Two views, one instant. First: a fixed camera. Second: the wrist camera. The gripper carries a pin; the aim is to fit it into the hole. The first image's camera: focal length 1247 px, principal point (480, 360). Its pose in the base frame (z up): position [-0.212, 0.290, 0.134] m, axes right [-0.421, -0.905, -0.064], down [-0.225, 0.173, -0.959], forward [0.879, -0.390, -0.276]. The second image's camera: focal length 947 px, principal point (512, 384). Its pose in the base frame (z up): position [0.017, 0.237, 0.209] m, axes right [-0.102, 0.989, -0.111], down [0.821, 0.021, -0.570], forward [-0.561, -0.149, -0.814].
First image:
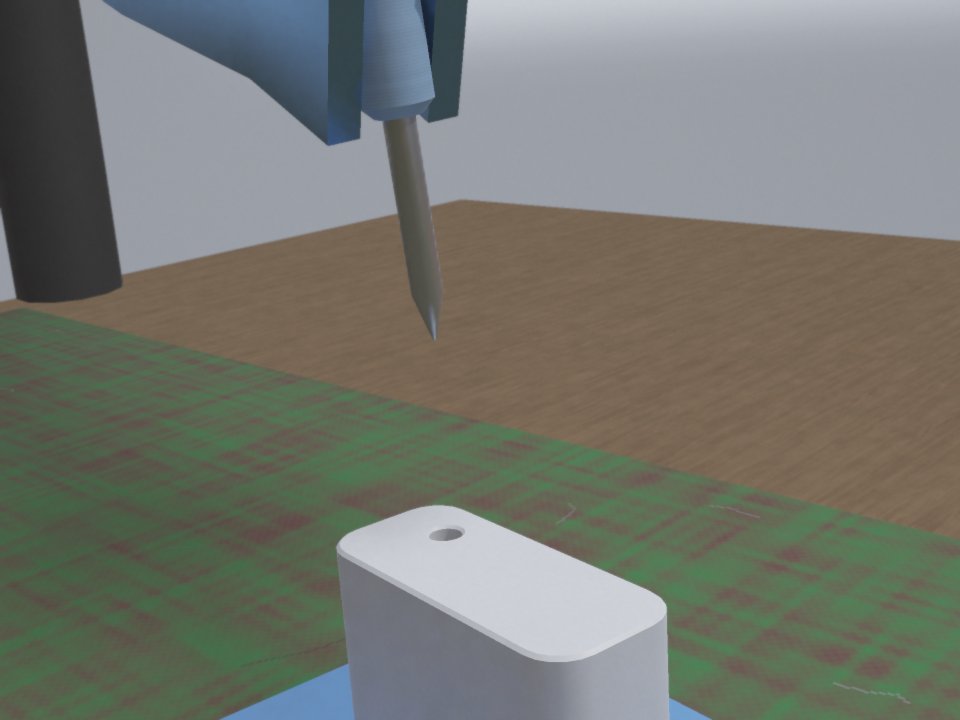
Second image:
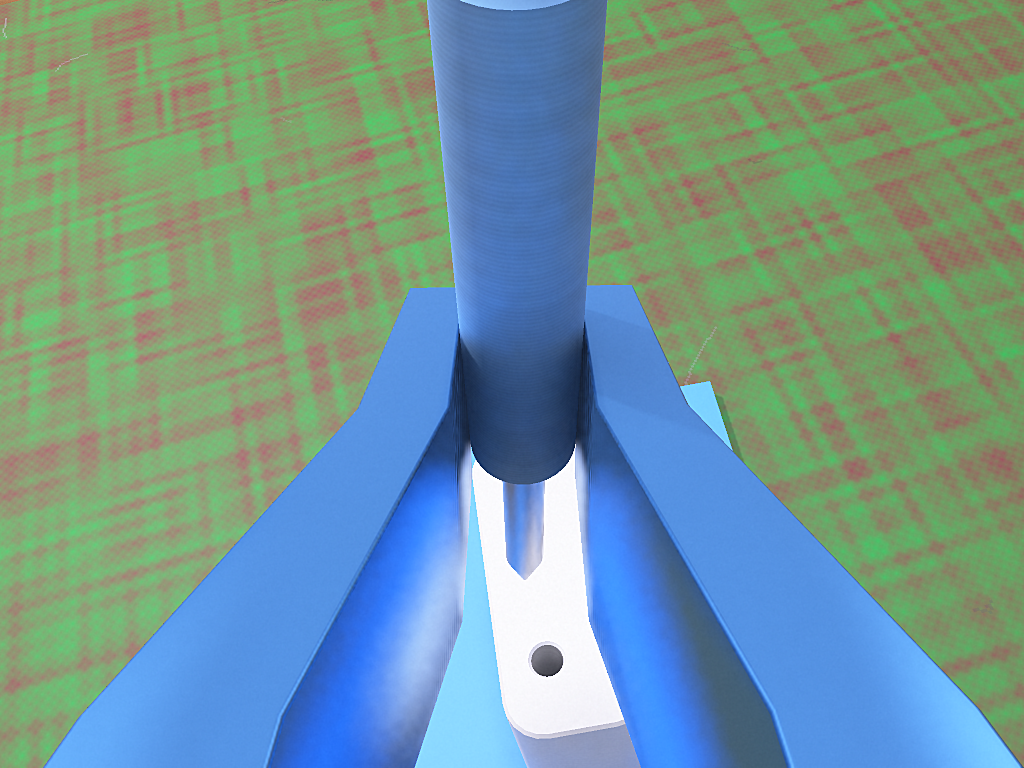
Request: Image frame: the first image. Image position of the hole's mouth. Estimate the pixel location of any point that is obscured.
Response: (445, 532)

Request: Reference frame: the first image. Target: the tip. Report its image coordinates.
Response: (434, 338)

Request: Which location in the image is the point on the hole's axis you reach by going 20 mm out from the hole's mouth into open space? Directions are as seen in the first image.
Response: (436, 417)

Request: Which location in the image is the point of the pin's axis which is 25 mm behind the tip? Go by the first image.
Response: (409, 182)

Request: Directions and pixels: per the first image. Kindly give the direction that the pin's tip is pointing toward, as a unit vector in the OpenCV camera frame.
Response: [0.14, 0.93, 0.33]

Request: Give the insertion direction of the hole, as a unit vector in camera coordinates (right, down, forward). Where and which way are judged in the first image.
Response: [0.06, 0.96, 0.28]

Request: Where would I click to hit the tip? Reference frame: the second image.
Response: (524, 577)

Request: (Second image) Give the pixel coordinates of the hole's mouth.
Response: (547, 659)

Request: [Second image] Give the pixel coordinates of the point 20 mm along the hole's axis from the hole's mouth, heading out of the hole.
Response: (536, 616)

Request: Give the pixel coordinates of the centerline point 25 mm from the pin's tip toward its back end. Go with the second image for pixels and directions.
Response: (523, 491)

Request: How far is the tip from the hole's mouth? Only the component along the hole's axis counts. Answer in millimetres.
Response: 33 mm

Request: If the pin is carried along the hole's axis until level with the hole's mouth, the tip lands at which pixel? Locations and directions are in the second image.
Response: (544, 656)

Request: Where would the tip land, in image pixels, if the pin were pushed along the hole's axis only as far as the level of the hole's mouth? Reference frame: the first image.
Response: (449, 533)

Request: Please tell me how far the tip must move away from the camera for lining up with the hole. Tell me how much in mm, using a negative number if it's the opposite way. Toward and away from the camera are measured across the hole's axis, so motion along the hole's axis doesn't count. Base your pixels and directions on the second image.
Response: -1

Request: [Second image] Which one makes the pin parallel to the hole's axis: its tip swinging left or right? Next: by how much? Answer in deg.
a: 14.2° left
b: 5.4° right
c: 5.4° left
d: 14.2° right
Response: b

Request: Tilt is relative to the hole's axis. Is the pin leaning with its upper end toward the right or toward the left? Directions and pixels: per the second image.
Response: Its upper end is leaning toward the right.
